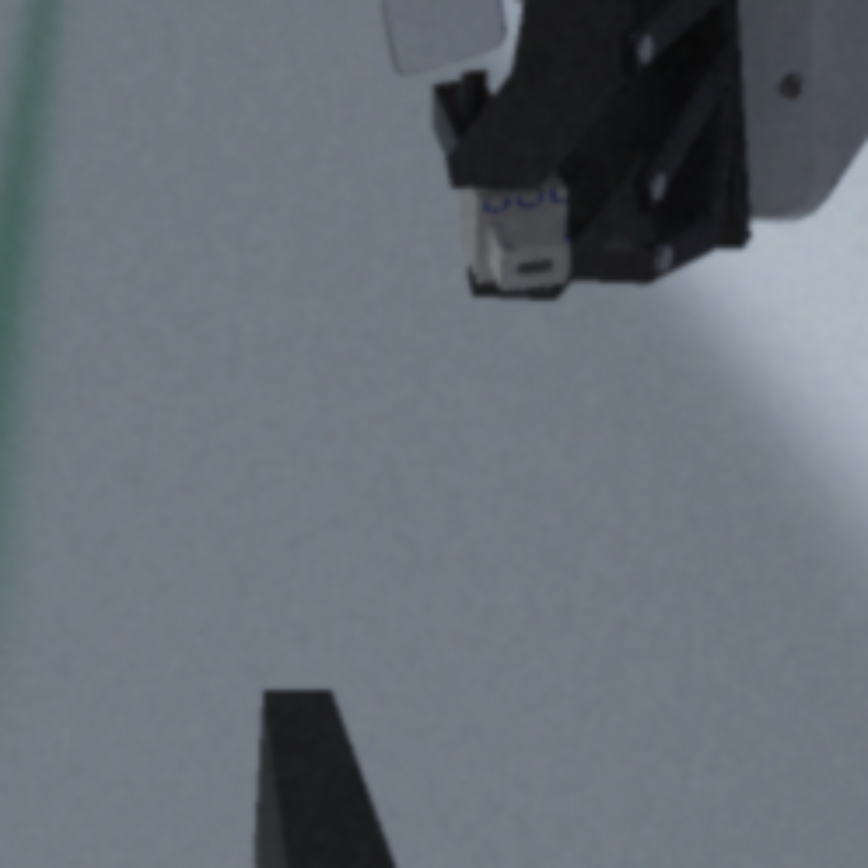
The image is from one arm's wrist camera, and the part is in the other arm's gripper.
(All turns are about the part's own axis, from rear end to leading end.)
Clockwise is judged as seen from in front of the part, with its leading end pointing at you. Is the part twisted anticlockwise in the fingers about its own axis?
No
